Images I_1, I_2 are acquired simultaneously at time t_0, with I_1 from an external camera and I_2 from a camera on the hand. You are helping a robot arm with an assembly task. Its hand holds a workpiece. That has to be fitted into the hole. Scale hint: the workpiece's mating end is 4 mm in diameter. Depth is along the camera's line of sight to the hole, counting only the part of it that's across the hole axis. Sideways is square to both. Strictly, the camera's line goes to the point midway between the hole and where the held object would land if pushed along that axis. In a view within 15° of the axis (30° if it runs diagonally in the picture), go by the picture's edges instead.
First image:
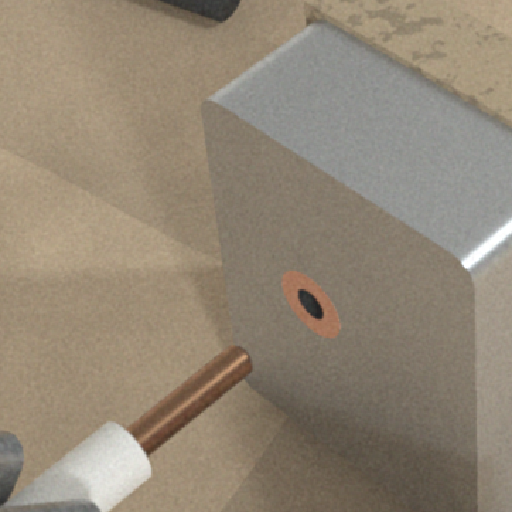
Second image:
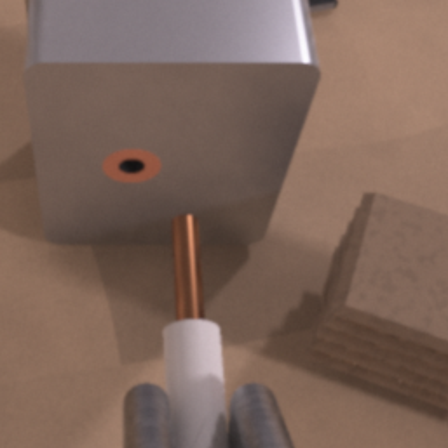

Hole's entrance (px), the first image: [310, 304]
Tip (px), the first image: [244, 355]
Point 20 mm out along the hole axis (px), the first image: [194, 398]
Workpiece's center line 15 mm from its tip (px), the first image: [147, 433]
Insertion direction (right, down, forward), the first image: [0.72, -0.53, 0.45]
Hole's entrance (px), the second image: [131, 166]
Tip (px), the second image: [184, 218]
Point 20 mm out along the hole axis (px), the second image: [133, 269]
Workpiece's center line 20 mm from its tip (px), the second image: [192, 344]
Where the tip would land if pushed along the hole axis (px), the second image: [178, 126]
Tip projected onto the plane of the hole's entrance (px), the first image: [348, 271]
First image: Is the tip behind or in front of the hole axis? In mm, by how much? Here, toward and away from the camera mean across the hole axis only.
13 mm in front
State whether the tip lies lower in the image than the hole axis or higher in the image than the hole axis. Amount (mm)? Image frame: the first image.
0 mm
